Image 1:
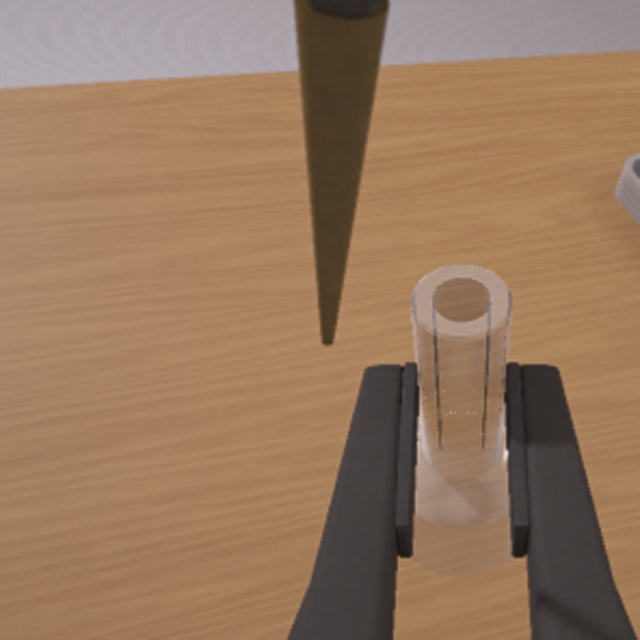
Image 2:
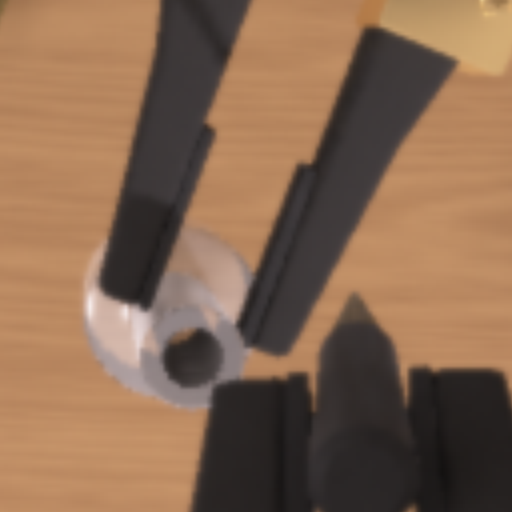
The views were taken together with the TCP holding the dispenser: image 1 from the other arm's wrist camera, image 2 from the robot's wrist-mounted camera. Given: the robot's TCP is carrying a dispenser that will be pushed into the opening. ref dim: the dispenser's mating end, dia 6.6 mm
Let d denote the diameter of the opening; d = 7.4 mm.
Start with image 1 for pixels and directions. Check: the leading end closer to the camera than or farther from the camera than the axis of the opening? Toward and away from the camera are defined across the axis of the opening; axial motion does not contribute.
closer

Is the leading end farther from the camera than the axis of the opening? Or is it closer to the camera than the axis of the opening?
closer

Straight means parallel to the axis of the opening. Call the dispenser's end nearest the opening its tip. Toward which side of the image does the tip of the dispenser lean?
Left

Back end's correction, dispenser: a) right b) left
b

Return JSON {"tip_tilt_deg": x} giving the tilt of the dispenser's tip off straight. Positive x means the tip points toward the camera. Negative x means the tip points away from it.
{"tip_tilt_deg": 4}

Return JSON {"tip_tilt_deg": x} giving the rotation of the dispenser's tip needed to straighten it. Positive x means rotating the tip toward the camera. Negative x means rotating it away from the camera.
{"tip_tilt_deg": -4}

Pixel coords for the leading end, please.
[327, 341]

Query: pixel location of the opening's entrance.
[461, 299]

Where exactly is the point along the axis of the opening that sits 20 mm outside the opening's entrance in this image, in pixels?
[461, 170]

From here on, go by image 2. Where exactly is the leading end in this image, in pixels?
[354, 297]

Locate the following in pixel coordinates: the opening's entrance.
[193, 358]

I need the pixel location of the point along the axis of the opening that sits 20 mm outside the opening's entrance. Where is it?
[207, 391]

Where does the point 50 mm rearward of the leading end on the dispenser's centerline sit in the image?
[359, 395]

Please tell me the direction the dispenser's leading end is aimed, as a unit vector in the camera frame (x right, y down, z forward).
[-0.01, -0.18, 0.98]

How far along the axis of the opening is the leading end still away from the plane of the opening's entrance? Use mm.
10 mm

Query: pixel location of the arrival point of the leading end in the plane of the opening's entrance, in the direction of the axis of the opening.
[339, 287]

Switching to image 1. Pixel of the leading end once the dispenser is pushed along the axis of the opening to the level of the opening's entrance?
[339, 393]
